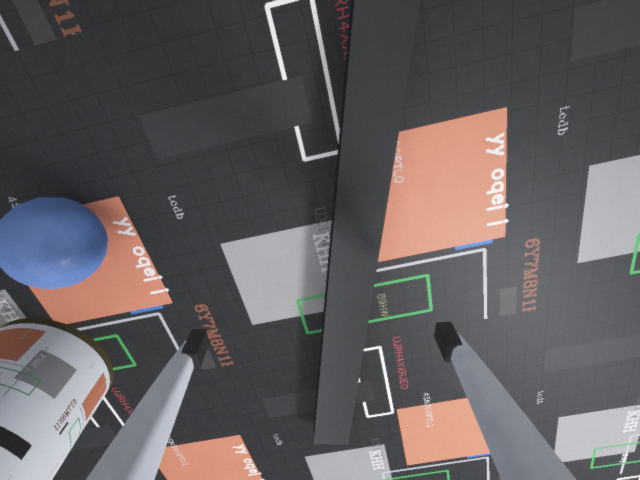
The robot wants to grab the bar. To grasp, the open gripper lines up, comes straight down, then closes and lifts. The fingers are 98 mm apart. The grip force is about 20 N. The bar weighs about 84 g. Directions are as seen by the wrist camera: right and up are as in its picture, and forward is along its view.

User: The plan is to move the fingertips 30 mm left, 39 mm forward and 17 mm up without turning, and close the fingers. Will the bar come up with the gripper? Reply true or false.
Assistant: false
